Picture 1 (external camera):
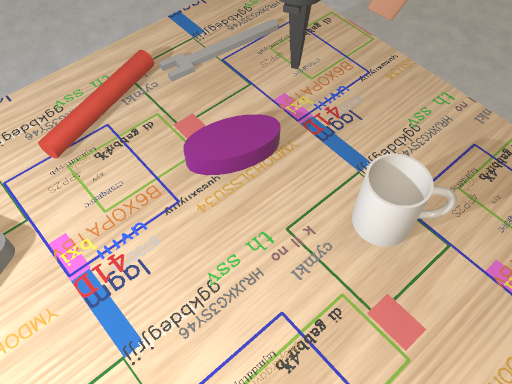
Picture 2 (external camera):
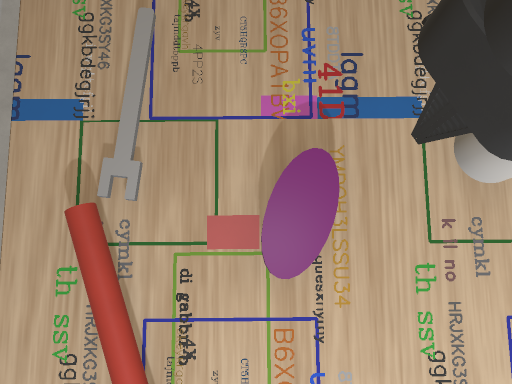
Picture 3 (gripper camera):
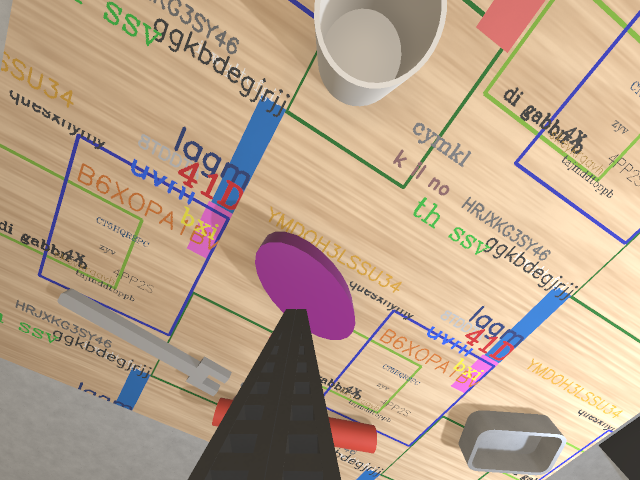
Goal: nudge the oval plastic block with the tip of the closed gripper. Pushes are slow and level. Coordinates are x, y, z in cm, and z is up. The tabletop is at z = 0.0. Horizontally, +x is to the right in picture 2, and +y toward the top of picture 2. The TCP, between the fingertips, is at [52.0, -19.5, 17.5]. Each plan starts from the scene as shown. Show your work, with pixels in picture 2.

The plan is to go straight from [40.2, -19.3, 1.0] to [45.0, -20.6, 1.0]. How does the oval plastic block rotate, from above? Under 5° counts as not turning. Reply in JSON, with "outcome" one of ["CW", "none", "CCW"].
Center of mass: [299, 213]
Path: [249, 178] to [295, 191]
Looking along the push, its line passes 2.2 cm left of the center of mass.
Pushing on the left turns it clockwise.
Answer: {"outcome": "CW"}

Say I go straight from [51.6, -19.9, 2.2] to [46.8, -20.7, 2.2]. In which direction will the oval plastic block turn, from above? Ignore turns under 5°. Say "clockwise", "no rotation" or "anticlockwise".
Center of mass: [299, 213]
Path: [362, 182] to [315, 190]
Looking along the push, its line passes 2.0 cm right of the center of mass.
Pushing on the right turns it counterclockwise.
Answer: anticlockwise

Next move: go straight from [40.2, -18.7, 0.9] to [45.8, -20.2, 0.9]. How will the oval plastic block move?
Center of mass: [299, 213]
Path: [248, 172] to [303, 187]
Looking along the push, its line passes 2.8 cm left of the center of mass.
Pushing on the left turns it clockwise.
Answer: It slides, and turns clockwise by about 25° (seen from above).

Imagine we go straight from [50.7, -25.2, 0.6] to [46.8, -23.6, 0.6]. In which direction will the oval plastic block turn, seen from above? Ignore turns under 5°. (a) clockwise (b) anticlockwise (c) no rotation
Center of mass: [299, 213]
Path: [352, 236] to [313, 220]
Looking along the push, its line passes 0.1 cm right of the center of mass.
That leaves almost no lever to turn it.
Answer: c

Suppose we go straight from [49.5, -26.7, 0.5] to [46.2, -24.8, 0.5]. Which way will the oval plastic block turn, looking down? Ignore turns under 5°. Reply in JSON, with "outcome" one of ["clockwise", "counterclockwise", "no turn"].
Center of mass: [299, 213]
Path: [340, 250] to [307, 231]
Looking along the push, its line passes 1.0 cm left of the center of mass.
Pushing on the left turns it clockwise.
Answer: {"outcome": "clockwise"}

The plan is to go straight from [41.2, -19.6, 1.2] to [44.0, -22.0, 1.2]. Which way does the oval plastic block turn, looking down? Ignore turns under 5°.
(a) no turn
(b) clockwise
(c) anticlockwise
Center of mass: [299, 213]
Path: [258, 181] to [286, 204]
The line of the push goes through the center of mass.
That leaves almost no lever to turn it.
Answer: a

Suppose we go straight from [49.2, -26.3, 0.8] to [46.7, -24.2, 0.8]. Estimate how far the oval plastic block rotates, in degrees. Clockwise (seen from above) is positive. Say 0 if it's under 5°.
Center of mass: [299, 213]
Path: [338, 247] to [312, 226]
The line of the push goes through the center of mass.
That leaves almost no lever to turn it.
Answer: 0

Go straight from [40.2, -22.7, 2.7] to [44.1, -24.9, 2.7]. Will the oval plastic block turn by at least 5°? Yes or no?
Center of mass: [299, 213]
Path: [247, 209] to [288, 231]
Looking along the push, its line passes 2.2 cm right of the center of mass.
Pushing on the right turns it counterclockwise.
Answer: Yes
